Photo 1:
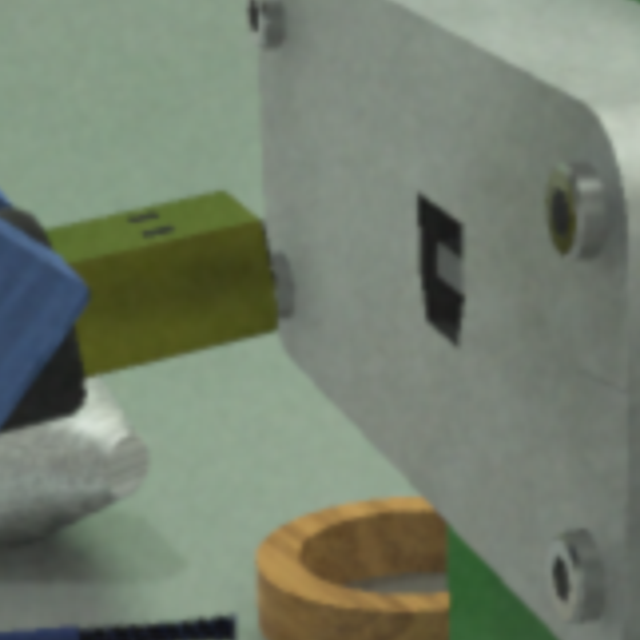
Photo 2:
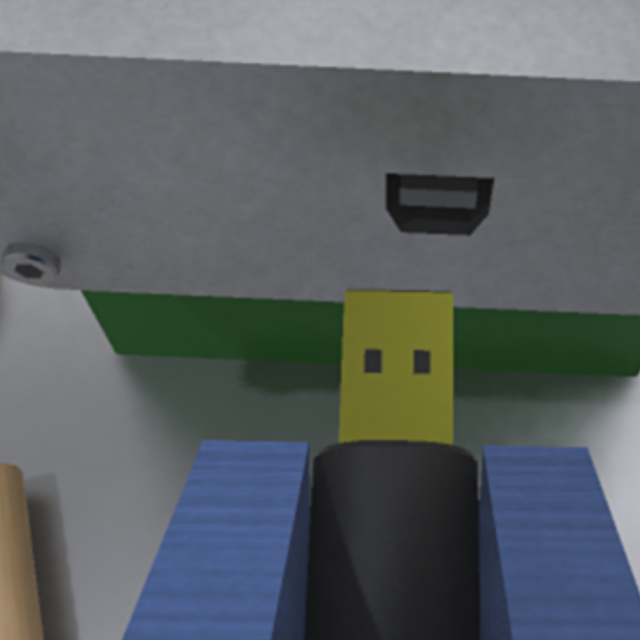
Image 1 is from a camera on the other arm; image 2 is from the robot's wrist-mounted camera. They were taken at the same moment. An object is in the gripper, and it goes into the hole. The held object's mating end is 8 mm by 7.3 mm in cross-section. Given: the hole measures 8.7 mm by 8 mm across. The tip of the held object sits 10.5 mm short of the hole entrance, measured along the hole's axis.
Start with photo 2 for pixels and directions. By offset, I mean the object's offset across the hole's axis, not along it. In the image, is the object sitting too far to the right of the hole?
No

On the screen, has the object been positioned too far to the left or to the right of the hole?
It has been positioned too far to the left.

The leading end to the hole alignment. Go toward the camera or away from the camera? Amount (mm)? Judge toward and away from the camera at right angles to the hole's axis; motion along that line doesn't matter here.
1 mm away

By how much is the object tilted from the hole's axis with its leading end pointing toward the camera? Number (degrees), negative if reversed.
8

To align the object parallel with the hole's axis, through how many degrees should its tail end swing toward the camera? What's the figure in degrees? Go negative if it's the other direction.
8

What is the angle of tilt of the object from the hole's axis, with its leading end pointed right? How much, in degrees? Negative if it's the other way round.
-1
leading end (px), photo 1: (256, 261)
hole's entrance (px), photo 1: (440, 271)
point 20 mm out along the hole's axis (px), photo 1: (105, 302)
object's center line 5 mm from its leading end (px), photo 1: (174, 280)
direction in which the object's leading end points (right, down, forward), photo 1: [0.88, -0.25, 0.41]
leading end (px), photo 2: (398, 307)
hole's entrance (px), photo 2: (437, 206)
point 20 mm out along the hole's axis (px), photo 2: (431, 426)
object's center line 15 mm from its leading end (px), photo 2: (395, 499)
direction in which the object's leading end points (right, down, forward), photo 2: [0.01, -0.95, 0.32]
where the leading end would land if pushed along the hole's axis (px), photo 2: (404, 198)
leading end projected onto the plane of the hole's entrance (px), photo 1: (426, 246)

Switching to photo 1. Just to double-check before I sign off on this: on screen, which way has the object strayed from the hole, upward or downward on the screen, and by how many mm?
Upward, 2 mm

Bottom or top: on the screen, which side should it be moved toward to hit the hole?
bottom
